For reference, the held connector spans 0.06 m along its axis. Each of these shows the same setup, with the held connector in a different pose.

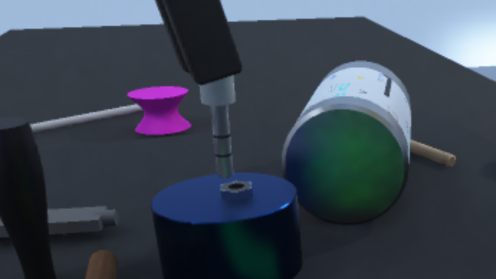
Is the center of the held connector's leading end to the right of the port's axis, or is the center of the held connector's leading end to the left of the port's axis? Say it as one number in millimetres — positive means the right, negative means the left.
-4

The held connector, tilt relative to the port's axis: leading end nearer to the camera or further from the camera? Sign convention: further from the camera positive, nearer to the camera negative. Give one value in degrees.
2

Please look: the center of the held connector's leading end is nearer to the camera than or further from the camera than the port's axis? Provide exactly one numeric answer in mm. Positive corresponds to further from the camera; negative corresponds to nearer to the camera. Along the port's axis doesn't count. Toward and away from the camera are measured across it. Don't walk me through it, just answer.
-2

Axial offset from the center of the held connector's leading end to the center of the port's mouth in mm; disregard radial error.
5 mm

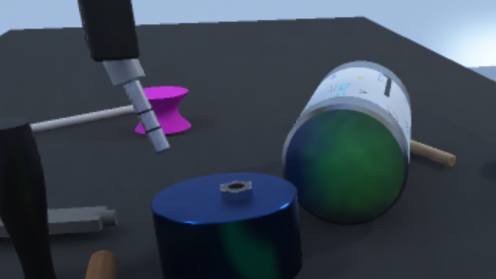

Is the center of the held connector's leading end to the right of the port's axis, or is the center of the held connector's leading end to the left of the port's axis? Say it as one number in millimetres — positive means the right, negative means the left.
-26

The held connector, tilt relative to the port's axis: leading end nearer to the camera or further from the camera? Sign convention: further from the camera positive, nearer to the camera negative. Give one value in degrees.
-15

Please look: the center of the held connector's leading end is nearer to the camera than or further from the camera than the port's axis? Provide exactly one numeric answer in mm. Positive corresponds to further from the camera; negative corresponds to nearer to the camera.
18

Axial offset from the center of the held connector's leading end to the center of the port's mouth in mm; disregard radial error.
11 mm

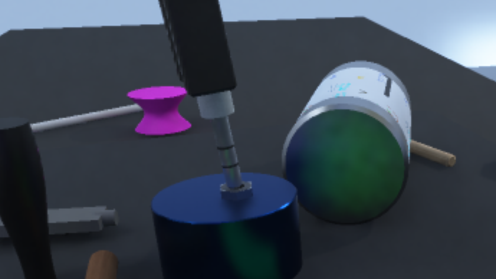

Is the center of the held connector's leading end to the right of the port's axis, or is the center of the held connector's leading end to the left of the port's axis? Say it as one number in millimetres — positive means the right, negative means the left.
0

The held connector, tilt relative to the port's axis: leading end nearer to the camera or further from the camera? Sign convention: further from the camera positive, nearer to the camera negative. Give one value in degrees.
1

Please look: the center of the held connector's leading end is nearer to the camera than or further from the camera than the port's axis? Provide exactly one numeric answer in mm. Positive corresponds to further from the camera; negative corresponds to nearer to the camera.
-2

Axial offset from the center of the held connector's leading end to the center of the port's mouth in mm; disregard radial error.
1 mm

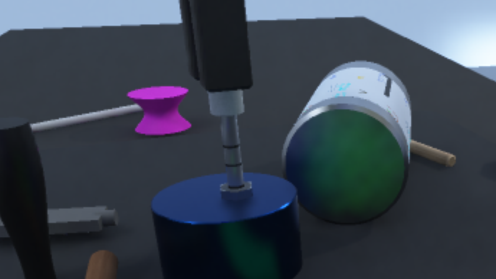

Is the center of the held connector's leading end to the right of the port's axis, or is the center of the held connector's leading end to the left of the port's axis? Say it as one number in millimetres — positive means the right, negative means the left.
0

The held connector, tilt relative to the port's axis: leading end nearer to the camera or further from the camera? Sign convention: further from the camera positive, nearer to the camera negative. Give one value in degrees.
0

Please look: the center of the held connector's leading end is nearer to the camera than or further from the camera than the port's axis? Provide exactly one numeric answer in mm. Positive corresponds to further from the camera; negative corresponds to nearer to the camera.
0

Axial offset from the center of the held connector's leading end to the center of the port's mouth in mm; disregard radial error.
0 mm

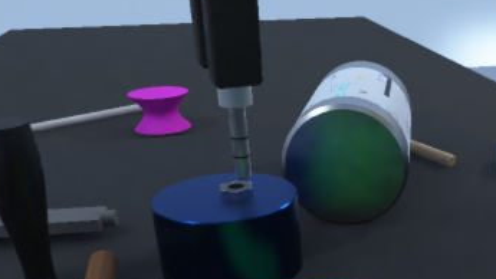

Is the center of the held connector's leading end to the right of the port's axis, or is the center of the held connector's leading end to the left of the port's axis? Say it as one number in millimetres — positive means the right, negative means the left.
3

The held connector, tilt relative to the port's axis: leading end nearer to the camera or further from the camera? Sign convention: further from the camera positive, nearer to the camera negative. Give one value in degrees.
3

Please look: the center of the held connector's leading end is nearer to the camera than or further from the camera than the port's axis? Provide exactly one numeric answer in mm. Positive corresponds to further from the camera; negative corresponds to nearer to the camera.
-2

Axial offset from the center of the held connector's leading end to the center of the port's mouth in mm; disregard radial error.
4 mm

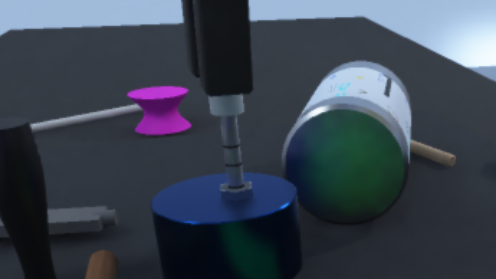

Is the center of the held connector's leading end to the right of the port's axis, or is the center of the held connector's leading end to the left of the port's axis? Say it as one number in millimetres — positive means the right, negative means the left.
0

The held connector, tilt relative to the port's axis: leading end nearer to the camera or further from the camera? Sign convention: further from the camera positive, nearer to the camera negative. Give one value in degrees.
0

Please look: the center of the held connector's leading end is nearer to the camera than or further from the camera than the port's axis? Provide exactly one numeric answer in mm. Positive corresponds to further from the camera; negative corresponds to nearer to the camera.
0

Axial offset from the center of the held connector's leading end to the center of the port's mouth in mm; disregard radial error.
0 mm

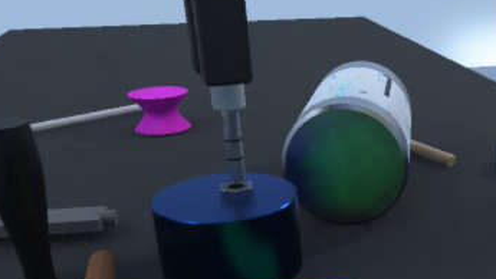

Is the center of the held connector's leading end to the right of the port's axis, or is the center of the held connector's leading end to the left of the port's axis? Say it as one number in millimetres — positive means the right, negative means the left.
1

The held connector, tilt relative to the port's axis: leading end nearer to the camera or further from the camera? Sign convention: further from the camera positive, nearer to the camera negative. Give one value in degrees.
0

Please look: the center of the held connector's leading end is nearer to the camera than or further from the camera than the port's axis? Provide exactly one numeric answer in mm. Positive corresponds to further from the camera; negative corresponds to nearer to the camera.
4

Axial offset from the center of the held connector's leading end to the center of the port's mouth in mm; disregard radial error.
1 mm

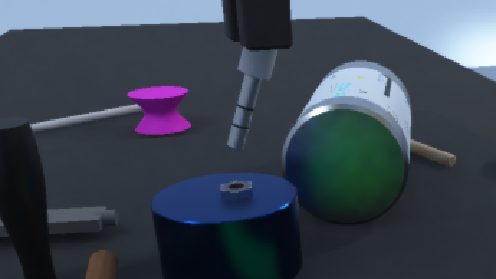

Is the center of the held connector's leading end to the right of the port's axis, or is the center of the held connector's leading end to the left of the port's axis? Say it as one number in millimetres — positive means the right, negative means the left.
1

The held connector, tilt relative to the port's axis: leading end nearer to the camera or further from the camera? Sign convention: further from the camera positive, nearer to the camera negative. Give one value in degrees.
-2

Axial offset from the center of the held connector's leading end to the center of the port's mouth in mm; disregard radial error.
16 mm
